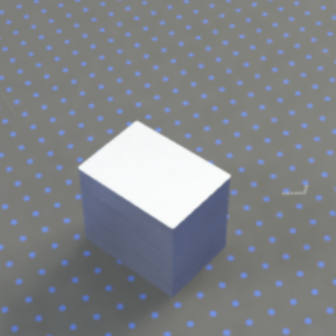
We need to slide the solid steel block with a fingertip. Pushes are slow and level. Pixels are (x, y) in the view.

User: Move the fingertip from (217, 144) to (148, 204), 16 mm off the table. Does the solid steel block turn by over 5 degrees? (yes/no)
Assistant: yes
